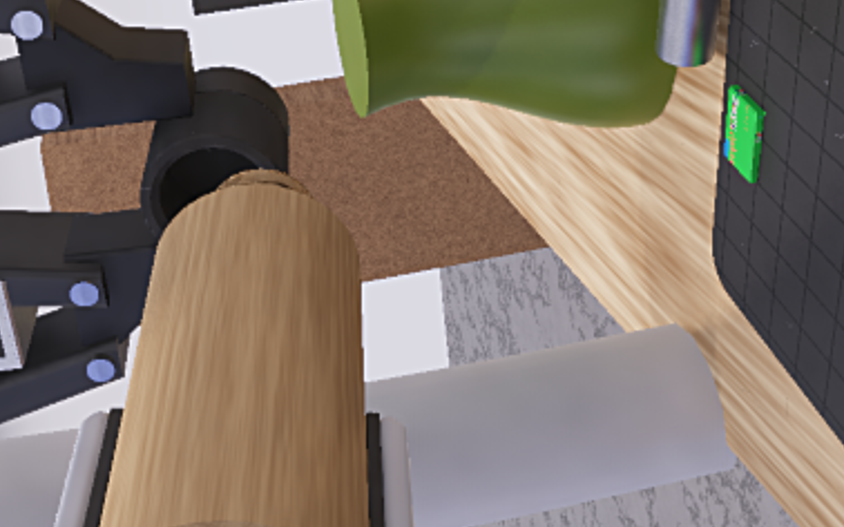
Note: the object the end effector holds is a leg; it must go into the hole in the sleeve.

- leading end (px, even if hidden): [262, 213]
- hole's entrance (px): [213, 200]
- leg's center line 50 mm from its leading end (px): [239, 484]
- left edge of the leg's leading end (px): [211, 209]
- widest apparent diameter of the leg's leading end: 102 px
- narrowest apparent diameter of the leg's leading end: 85 px
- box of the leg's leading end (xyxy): [211, 170, 313, 255]
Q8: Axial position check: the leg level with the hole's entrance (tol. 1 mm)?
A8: no
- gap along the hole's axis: 13 mm
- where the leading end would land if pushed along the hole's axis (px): [265, 168]
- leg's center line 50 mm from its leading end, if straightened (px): [248, 471]
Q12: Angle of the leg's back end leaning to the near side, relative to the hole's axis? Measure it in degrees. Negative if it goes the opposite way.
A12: -2
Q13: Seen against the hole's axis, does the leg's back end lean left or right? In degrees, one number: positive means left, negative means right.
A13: 1
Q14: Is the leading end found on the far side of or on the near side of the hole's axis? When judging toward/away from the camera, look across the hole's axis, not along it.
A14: near side
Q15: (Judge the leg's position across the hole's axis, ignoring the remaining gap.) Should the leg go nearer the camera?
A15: No
